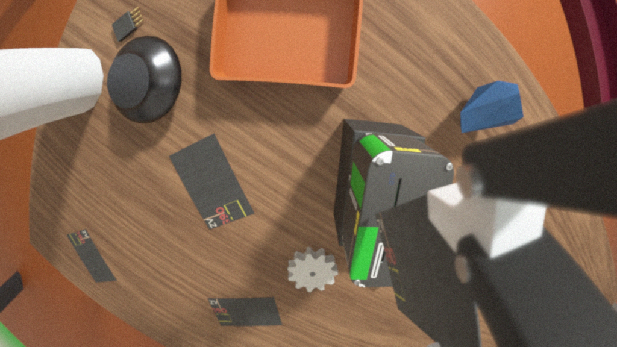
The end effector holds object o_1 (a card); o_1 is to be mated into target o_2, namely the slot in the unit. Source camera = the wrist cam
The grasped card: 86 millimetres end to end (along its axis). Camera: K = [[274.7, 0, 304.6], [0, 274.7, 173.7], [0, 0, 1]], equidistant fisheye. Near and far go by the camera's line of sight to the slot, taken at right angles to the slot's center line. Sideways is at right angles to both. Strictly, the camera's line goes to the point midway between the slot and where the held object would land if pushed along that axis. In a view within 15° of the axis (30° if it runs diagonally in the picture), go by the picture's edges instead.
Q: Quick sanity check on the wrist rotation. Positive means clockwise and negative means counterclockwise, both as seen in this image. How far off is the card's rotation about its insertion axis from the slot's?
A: -18°
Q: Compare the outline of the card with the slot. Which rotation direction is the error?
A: Counterclockwise
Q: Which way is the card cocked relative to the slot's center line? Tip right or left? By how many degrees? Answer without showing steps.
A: 13° left
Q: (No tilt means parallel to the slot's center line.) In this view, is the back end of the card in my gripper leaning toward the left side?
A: No
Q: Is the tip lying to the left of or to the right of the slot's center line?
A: Left
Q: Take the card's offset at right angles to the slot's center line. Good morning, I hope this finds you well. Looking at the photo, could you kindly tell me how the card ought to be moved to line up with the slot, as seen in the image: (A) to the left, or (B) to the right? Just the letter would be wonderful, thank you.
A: B
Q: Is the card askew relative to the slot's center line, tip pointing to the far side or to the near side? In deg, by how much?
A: 30° to the far side
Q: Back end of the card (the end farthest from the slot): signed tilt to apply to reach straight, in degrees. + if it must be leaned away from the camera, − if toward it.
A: 30°
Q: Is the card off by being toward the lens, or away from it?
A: Away from the lens, 10.2 mm.
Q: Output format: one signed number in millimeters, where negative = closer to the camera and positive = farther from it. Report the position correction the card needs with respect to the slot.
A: -10.2
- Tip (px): (387, 262)
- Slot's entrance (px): (391, 224)
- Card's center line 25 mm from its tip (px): (401, 267)
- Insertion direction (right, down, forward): [0.01, -0.34, 0.94]
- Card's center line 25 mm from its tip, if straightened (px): (400, 294)
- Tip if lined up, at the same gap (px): (399, 240)
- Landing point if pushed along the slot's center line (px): (380, 244)
